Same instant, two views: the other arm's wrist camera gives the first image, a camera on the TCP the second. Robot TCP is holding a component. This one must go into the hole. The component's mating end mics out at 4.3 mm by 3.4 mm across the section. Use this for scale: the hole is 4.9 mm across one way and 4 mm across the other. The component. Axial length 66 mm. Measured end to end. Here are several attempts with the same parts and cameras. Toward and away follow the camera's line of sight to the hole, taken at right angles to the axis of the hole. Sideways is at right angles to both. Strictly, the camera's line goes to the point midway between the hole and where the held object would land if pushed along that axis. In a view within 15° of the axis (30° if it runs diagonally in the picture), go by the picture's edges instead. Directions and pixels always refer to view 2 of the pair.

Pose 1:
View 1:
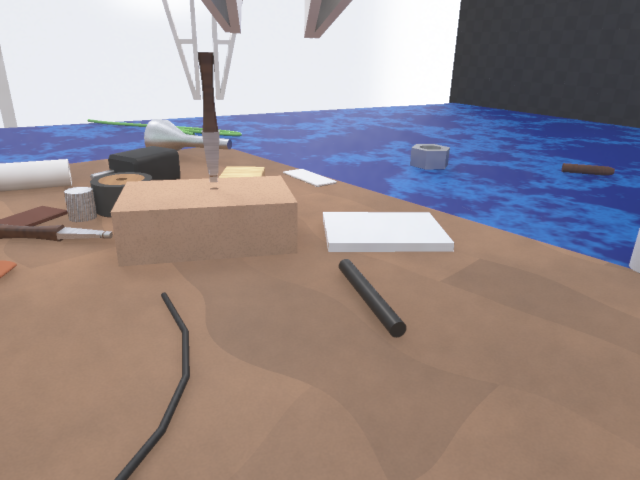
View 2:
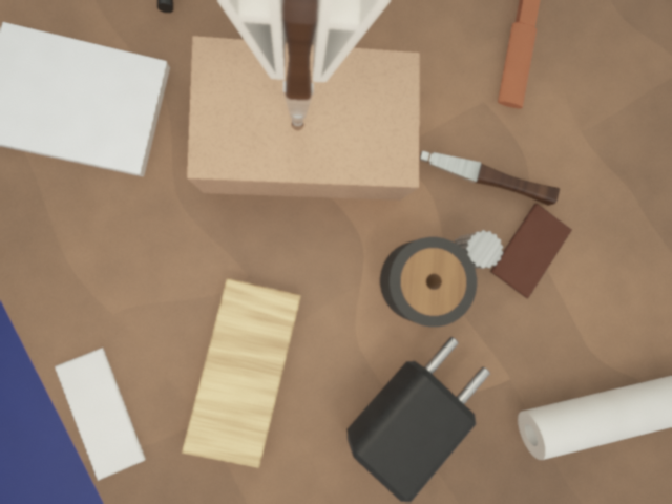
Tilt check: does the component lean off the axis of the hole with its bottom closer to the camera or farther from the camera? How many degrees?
0.0°
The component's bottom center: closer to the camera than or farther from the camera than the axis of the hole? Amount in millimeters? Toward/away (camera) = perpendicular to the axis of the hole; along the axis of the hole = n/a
0.0 mm
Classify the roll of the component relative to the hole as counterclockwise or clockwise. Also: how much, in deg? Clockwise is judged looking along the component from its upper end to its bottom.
0.0°
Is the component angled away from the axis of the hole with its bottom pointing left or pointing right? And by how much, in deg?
0.0°
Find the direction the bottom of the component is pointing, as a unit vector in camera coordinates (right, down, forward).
[-0.10, 0.06, 0.99]

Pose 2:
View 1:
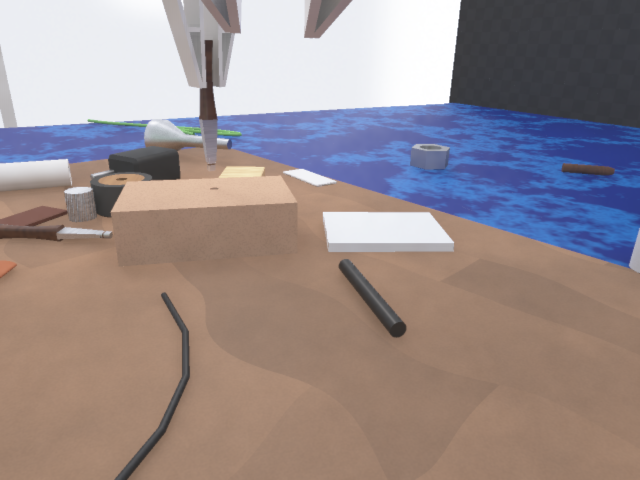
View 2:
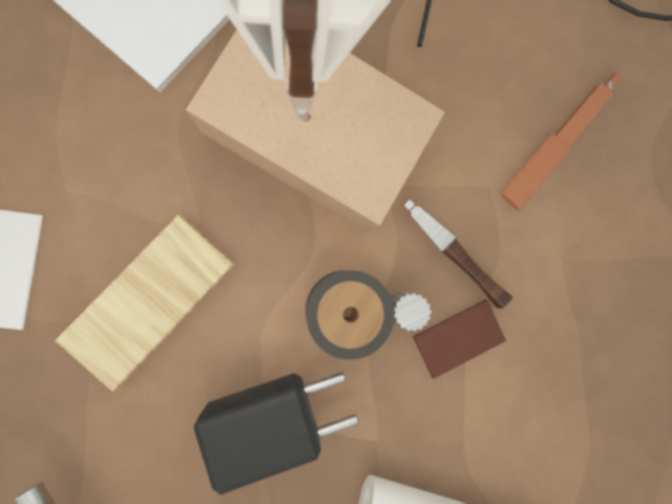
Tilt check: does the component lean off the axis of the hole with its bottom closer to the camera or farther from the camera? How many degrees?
2.0° farther
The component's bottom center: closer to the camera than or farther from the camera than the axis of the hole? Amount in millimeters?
3.4 mm closer
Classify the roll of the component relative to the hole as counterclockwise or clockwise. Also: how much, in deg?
29.1° counterclockwise
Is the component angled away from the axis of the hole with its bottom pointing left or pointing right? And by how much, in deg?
1.0° right
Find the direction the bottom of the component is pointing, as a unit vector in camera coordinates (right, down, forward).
[-0.08, 0.01, 1.00]

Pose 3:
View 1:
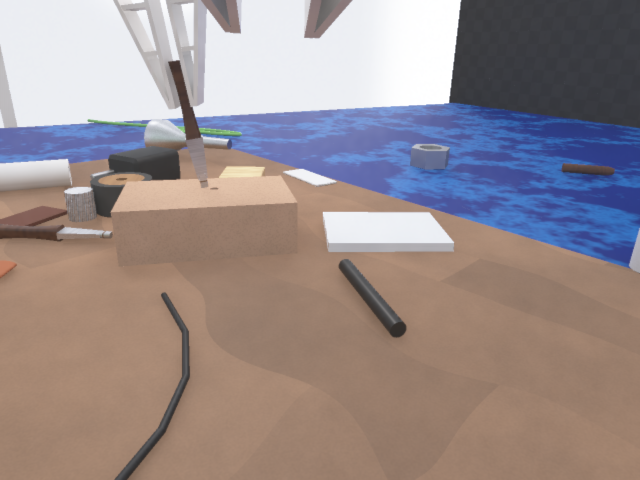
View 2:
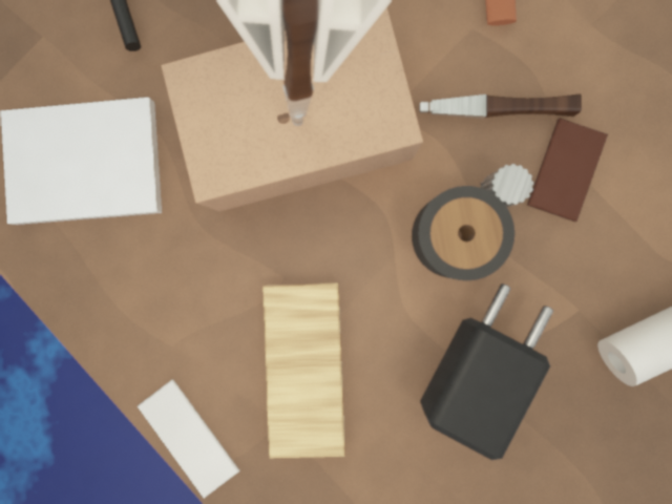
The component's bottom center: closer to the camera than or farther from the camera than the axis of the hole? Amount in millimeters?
3.4 mm closer
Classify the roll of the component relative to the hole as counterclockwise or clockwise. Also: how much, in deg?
2.0° counterclockwise
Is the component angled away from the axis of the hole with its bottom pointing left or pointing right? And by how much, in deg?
8.2° left
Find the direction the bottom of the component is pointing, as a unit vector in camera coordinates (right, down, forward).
[-0.10, 0.06, 0.99]
